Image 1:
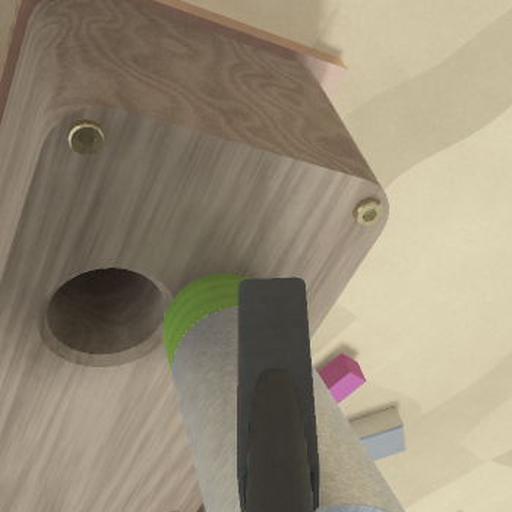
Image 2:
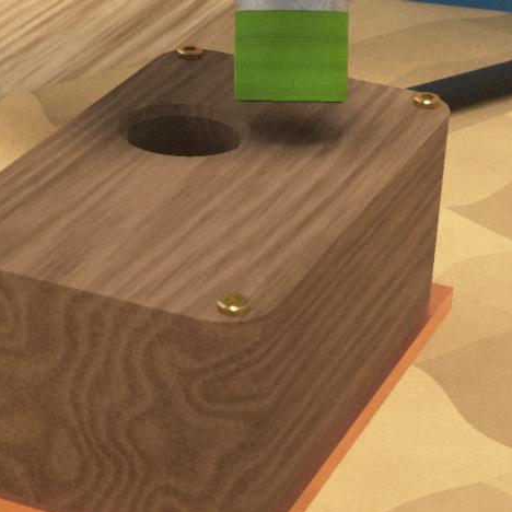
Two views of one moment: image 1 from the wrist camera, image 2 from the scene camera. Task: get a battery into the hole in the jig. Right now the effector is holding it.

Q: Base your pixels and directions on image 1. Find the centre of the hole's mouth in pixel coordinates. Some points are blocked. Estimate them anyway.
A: [107, 319]
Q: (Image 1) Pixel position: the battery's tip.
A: [220, 328]
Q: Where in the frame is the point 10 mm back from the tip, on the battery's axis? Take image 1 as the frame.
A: [230, 351]
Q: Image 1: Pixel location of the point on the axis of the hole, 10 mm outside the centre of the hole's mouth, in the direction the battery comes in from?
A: [114, 359]
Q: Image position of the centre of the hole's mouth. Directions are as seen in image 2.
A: [184, 129]
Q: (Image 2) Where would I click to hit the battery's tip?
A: [290, 101]
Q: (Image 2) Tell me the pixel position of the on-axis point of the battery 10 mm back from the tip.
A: [291, 47]
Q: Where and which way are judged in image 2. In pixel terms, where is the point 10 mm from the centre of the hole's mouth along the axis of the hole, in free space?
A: [185, 79]
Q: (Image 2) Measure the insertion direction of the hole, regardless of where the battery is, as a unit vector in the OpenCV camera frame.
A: [-0.06, 0.88, 0.47]
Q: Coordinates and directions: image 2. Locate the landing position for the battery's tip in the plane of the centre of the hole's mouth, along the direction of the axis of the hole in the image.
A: [288, 133]
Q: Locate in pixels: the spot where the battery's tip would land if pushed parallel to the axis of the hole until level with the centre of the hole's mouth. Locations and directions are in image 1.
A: [213, 304]
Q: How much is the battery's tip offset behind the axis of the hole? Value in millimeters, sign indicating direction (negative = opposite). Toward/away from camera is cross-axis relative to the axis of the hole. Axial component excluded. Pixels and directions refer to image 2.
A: 0.6
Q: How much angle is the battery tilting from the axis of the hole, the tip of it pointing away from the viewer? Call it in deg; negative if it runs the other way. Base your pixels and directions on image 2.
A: -22
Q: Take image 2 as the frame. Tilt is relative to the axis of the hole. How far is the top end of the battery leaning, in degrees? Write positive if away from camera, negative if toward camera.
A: +22°
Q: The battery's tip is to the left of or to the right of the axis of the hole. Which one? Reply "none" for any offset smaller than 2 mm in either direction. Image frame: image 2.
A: right
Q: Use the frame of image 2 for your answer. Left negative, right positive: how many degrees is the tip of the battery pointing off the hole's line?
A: 2°
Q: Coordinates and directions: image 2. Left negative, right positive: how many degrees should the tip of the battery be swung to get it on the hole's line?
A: -2°
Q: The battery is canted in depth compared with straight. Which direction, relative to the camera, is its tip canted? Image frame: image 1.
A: Away from the camera
